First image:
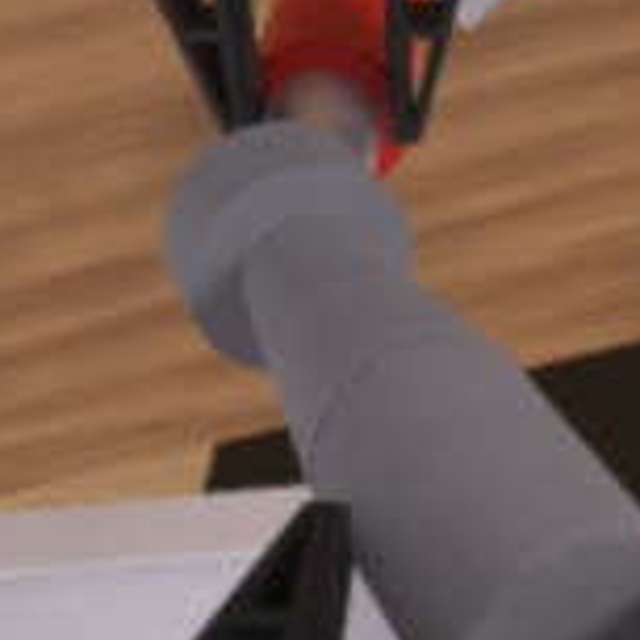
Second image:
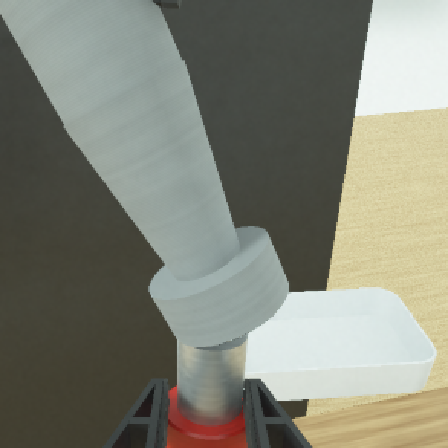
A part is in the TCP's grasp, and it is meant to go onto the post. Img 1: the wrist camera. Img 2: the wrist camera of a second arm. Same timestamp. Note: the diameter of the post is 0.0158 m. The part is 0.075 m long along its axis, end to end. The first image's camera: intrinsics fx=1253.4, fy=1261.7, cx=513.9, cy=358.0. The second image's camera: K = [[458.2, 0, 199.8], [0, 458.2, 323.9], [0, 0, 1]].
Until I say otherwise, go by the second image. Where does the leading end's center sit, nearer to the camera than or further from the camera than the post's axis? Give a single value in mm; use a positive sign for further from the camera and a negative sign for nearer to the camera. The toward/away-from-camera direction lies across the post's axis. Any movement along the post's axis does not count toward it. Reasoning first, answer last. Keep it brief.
The second image: leading end at (230, 307), post at (212, 332)
The first image: leading end at (270, 225), post at (306, 197)
Let g be the gap along the axis, d the offset away from the second image's camera, and s the offset to the right in the second image
s ≈ 3.6 mm
In the second image it looks 5.5 mm out along the axis: 0.88 g + 0.48 d - 0.01 s = 5.5
In the first image it looks 4.3 mm out along the axis: 0.53 g + 0.82 d + 0.19 s = 4.3
Solving: g = 6.0 mm, d = 0.5 mm
Answer: +0.5
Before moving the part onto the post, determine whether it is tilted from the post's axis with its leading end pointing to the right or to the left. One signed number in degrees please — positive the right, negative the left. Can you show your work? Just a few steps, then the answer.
Leading end at (230, 307)
50 mm back along its center line: (111, 70)
If it were straight, that would be at (248, 37)
The difference has a component of 134.4 px to the left
At about 5.95 px/mm, that's 134.4 / 5.95 = 22.6 mm
Its rear end leans asin(22.6 / 50) = 27° that way, so its leading end points to the right
Answer: +27
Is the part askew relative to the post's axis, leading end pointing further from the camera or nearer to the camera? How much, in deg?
4° further
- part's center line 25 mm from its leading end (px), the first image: (345, 330)
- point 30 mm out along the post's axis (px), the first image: (271, 344)
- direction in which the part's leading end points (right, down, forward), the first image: [-0.46, -0.53, 0.72]
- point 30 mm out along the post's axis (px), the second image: (219, 196)
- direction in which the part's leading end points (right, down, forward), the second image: [0.43, 0.78, 0.45]
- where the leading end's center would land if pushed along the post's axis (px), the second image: (228, 332)
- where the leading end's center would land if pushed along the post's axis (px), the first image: (277, 198)
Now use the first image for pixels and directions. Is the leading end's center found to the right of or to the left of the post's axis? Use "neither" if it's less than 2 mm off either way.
left
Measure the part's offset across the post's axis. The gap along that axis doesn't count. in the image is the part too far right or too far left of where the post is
too far left
